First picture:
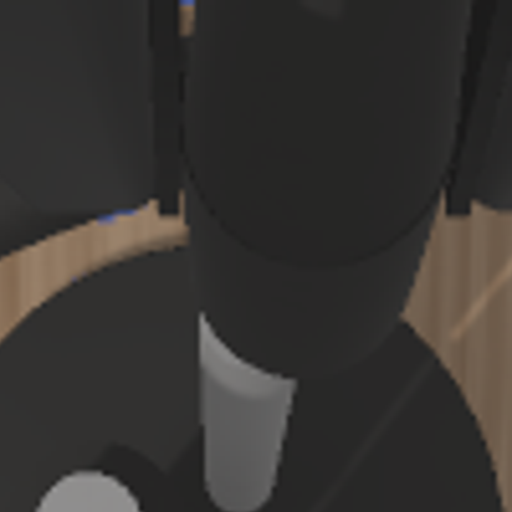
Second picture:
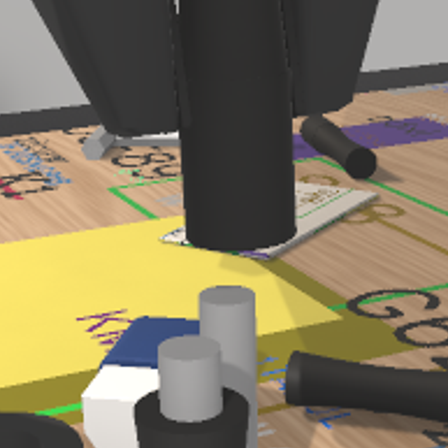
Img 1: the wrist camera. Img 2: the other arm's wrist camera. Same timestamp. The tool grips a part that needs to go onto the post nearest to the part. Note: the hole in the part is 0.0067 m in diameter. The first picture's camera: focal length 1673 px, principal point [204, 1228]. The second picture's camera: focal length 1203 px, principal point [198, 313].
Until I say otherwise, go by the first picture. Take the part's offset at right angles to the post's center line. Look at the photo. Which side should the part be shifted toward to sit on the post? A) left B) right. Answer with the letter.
A
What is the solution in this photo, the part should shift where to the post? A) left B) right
A
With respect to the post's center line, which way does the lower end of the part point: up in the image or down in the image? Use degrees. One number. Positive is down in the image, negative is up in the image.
3
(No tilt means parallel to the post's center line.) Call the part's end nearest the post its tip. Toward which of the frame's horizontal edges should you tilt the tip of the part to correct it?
Toward the top edge
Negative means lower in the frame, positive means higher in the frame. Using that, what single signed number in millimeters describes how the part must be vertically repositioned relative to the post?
-1.1 mm
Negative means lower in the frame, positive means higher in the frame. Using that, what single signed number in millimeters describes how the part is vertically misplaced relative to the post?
+1.1 mm
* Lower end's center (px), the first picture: [302, 256]
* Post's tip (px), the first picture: [254, 308]
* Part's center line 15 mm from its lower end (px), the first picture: [316, 137]
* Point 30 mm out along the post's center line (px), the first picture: [270, 116]
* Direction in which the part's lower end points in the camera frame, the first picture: [0.02, -0.22, 0.97]
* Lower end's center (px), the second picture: [241, 237]
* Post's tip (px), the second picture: [226, 294]
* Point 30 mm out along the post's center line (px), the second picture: [220, 11]
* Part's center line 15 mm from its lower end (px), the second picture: [234, 97]
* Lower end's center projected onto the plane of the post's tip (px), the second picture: [242, 288]
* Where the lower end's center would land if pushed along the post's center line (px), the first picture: [297, 285]
